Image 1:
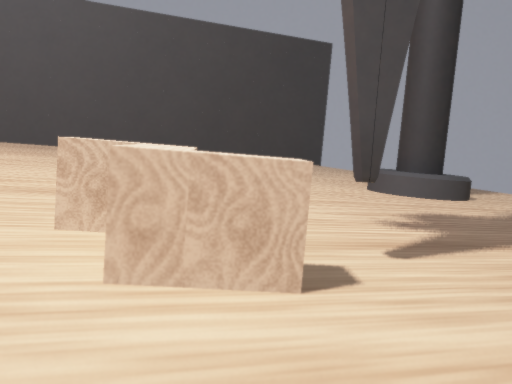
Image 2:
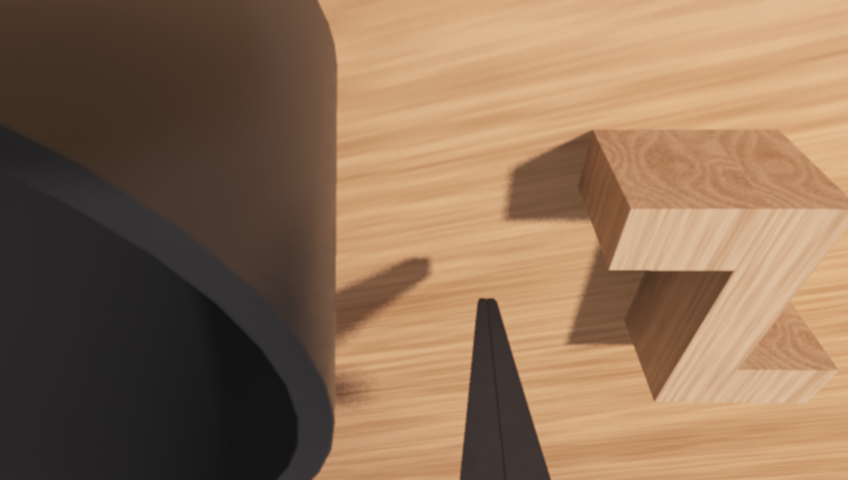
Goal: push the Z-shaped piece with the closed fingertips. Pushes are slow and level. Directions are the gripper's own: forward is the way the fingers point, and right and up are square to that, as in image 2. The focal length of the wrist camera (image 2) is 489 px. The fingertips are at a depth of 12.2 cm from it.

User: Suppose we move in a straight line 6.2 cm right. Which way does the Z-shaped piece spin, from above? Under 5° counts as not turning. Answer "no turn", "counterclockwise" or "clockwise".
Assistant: no turn

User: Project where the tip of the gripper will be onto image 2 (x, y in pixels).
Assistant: [736, 306]

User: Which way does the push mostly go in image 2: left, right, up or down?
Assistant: right

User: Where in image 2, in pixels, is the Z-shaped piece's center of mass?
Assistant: [710, 279]

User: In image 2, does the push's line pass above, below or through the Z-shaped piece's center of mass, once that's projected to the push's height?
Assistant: Through it

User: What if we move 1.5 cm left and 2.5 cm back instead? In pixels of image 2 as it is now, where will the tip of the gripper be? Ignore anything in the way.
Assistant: [423, 402]
